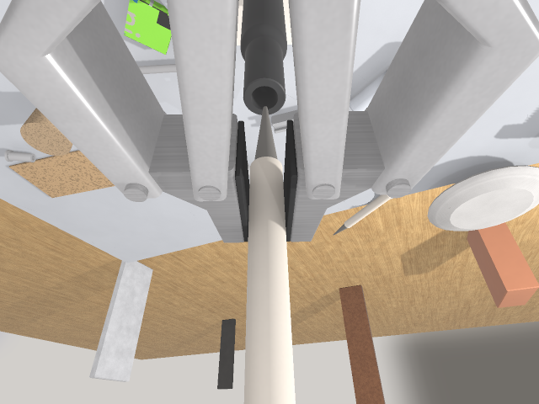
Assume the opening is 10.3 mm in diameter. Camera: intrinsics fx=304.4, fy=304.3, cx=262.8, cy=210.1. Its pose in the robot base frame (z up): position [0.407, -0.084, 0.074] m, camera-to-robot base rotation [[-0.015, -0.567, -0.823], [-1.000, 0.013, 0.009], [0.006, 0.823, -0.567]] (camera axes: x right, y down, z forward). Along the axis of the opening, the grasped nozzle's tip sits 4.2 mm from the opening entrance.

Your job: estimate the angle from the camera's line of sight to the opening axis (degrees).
35°
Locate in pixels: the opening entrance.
[264, 98]
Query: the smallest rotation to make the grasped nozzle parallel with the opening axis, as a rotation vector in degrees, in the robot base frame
[0, 0, 0]
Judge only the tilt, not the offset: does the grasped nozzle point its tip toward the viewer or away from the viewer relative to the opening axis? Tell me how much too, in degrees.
0°
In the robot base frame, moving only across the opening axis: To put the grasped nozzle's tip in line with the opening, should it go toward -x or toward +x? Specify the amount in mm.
+x, 1 mm
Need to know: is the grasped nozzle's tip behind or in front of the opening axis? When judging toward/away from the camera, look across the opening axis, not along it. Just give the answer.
Behind
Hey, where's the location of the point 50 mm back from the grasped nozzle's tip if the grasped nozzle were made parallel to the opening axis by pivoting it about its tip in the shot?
[267, 220]
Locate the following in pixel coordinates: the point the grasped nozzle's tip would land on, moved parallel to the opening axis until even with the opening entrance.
[265, 100]
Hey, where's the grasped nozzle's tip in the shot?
[265, 107]
